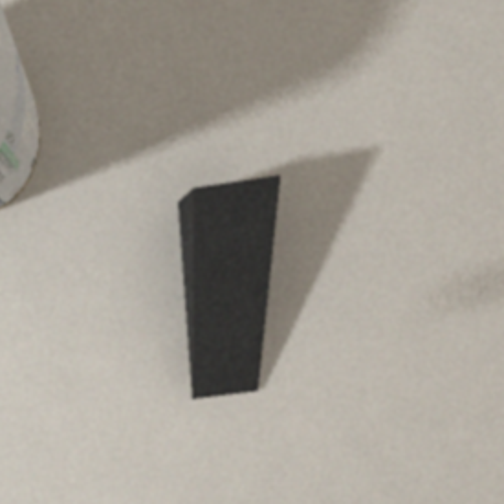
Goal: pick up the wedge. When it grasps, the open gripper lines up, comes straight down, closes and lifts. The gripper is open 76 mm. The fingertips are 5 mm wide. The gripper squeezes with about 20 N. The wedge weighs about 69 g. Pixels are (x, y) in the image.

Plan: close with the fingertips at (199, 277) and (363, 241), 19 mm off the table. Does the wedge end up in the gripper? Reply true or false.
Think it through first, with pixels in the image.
Way in: a finger hits the wedge at (201, 273).
Answer: false
